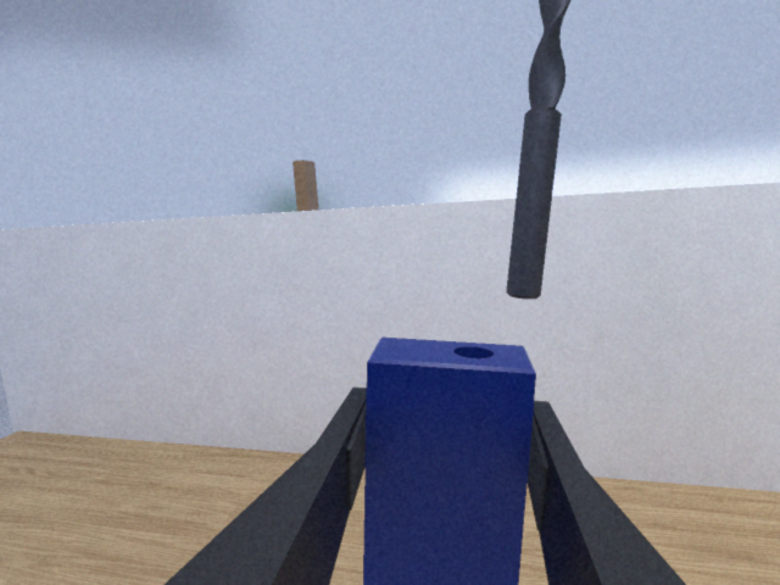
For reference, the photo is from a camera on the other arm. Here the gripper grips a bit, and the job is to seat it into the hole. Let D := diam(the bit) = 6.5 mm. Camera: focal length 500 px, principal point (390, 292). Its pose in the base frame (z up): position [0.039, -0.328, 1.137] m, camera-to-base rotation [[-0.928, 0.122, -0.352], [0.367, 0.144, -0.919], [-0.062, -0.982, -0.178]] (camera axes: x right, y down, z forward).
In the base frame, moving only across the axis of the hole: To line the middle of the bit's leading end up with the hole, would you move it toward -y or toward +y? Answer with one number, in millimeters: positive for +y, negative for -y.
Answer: -1.1

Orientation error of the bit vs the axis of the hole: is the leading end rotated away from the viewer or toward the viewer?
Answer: toward

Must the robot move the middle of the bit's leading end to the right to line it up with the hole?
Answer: no

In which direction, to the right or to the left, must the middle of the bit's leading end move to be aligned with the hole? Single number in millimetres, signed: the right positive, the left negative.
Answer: -8.5

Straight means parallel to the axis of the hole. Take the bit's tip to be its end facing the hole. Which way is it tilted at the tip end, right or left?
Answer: left

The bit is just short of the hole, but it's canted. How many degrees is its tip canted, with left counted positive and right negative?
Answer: +2°

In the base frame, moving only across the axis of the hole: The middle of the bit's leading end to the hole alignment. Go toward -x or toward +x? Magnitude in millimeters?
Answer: +x, 9.5 mm

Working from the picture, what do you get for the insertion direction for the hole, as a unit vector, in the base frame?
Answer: [0.08, -0.04, -1.00]

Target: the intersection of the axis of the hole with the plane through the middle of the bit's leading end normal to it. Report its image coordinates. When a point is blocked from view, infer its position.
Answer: (476, 298)

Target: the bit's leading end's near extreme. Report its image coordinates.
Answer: (523, 299)

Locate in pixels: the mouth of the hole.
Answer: (473, 352)

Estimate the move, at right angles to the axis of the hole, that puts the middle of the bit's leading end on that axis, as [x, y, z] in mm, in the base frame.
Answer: [9.5, -1.1, 0.8]

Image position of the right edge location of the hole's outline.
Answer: (493, 354)

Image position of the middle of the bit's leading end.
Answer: (522, 297)

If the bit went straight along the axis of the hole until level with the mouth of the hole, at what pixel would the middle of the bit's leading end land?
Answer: (518, 349)

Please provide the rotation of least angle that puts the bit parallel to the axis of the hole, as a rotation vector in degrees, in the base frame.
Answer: [-1, 3, 0]

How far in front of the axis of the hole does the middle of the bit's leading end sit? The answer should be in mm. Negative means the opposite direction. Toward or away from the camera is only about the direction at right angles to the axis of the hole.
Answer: -4.5
